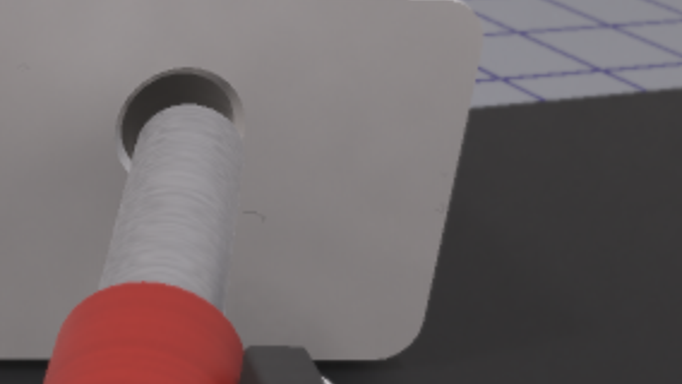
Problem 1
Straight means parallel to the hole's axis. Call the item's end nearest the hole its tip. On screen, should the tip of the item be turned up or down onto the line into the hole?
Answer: down
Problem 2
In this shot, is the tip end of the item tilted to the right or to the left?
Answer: It's tilted to the right.
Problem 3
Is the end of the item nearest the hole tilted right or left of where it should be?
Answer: right
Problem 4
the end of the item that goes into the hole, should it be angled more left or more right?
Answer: left
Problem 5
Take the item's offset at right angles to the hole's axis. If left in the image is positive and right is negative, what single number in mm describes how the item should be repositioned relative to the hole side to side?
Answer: -1.0 mm
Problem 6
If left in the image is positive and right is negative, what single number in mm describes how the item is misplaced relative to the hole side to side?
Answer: +1.0 mm
